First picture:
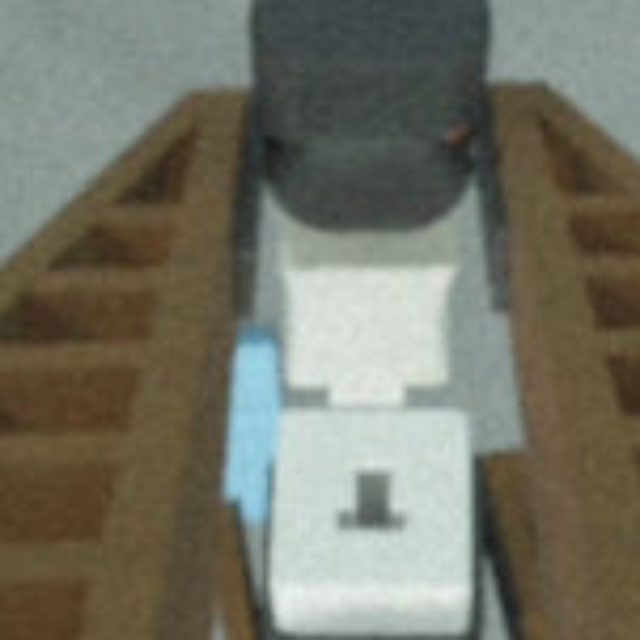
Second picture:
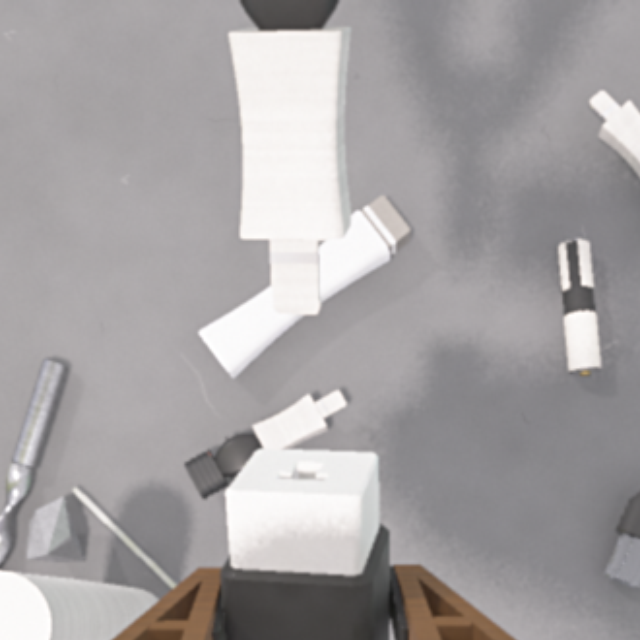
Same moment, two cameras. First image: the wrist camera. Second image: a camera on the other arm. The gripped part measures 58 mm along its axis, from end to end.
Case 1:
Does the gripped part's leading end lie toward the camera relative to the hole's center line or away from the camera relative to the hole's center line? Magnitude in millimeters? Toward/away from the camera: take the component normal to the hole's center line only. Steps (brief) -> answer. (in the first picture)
The first picture: tip at [366, 374], hole at [372, 496]
The second picture: tip at [299, 308], hole at [305, 471]
Let g be the gap along the axis, d the offset away from the first picture's camera, and s the offset to the right in the first picture
s ≈ -0.2 mm
In the first picture it looks 9.7 mm out along the axis: 0.39 g + 0.92 d = 9.7
In the second picture it looks 20.2 mm out along the axis: 0.94 g + 0.33 d - 0.06 s = 20.2
Solving: g = 20.9 mm, d = 1.7 mm
=> away, 1.7 mm
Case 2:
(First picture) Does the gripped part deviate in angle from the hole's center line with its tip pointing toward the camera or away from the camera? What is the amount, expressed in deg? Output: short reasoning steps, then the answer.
Tip at [366, 374]
50 mm back along its center line: [369, 78]
If it were straight, that would be at [354, 27]
The difference has a component of 49.4 px toward the camera
At about 13.25 px/mm, that's 49.4 / 13.25 = 3.7 mm
Its back end leans asin(3.7 / 50) = 4° that way, so its tip points away from the camera
=> away, 4 degrees
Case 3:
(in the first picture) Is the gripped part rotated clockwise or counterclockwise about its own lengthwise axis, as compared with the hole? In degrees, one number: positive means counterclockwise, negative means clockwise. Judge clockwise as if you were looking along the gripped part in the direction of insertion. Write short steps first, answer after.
Across its tip, its midline runs from [335, 375] to [396, 374]
Matched to the hole, that would run from [335, 374] to [396, 375]
So it's rolled about 2° counterclockwise
=> 2
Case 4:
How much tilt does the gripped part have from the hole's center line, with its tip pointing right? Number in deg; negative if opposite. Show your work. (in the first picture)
Tip at [366, 374]
50 mm back along its center line: [369, 78]
If it were straight, that would be at [354, 27]
The difference has a component of 13.3 px right
At about 15.9 px/mm, that's 13.3 / 15.9 = 0.8 mm
Its back end leans asin(0.8 / 50) = 1° that way, so its tip points left
=> -1
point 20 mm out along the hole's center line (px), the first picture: [369, 398]
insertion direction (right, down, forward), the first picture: [0.00, 0.55, 0.84]
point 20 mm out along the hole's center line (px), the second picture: [299, 317]
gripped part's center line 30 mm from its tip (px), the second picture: [291, 41]
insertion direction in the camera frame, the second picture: [0.03, 0.91, 0.41]
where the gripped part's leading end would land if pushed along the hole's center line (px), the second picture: [305, 466]
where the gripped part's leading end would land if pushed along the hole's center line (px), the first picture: [369, 478]
